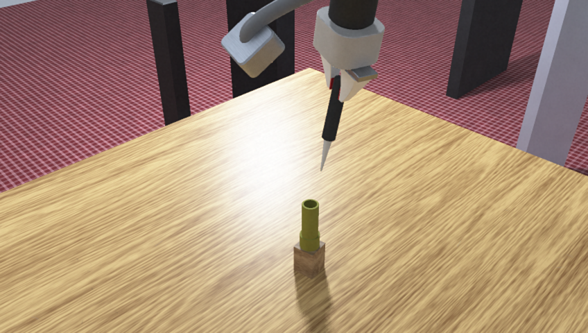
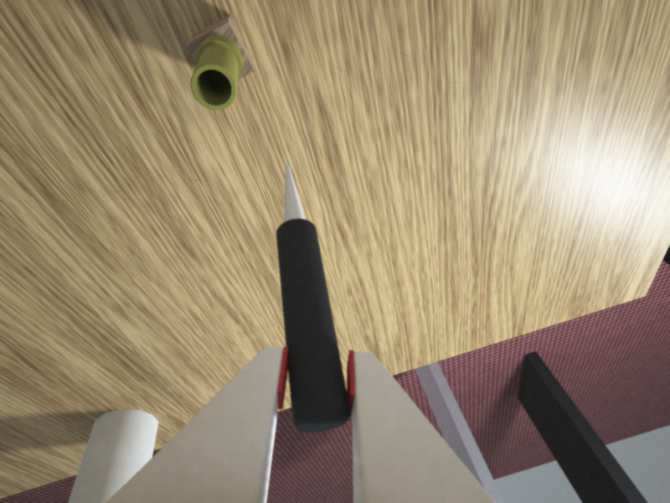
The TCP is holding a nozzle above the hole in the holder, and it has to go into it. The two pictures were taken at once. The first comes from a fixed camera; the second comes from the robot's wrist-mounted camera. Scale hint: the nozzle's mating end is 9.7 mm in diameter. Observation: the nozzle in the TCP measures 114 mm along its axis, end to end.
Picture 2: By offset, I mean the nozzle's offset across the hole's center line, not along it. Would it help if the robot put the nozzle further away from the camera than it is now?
No
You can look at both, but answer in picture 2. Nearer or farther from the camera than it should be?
farther
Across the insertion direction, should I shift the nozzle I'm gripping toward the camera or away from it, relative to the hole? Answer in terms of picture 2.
I should shift it toward the camera.
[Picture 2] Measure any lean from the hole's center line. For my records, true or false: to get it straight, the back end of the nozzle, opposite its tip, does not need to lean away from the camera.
True
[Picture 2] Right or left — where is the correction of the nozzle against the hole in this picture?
Left
